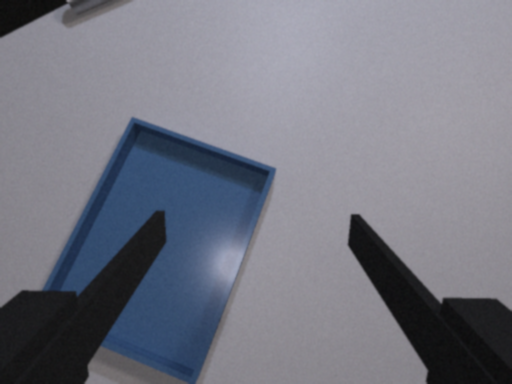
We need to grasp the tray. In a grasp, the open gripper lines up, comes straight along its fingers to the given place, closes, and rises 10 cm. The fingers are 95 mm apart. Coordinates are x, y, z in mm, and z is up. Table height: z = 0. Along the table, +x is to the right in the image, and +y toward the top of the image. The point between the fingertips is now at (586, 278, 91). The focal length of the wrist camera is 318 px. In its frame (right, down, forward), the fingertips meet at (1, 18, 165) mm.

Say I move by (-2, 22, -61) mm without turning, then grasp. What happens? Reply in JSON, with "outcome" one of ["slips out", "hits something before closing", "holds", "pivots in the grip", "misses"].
{"outcome": "misses"}
